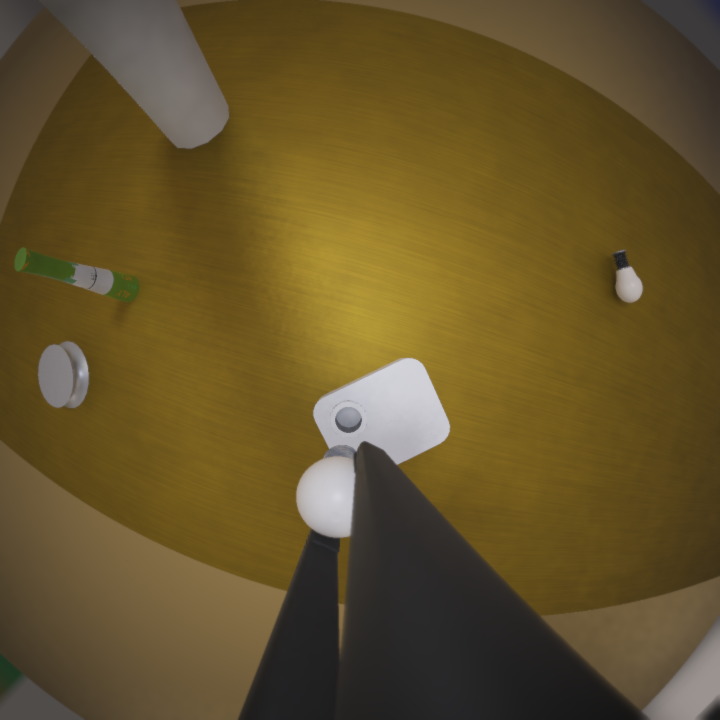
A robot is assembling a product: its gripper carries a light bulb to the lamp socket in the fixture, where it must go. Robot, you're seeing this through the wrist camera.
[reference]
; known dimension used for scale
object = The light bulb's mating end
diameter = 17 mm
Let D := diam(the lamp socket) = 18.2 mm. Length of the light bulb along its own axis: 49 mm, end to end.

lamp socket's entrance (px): (348, 420)
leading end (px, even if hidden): (342, 462)
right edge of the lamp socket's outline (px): (361, 419)
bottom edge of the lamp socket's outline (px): (348, 432)
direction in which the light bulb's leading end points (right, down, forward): [-0.01, -0.05, 1.00]
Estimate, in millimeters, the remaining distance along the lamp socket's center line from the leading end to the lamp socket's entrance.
Hard to tell when looking along the axis: about 73 to 97 mm. A look from the side would settle it.
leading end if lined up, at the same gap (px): (347, 458)
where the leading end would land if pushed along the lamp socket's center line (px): (345, 422)
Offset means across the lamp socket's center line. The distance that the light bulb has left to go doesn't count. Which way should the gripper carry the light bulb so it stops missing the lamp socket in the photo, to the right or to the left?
It should carry it to the right.
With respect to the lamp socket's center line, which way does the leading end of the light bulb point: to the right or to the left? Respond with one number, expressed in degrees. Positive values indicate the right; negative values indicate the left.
1
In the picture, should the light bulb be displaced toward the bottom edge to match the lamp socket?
No
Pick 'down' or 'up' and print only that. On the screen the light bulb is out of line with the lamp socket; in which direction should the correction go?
up
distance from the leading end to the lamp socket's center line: 3.0 mm
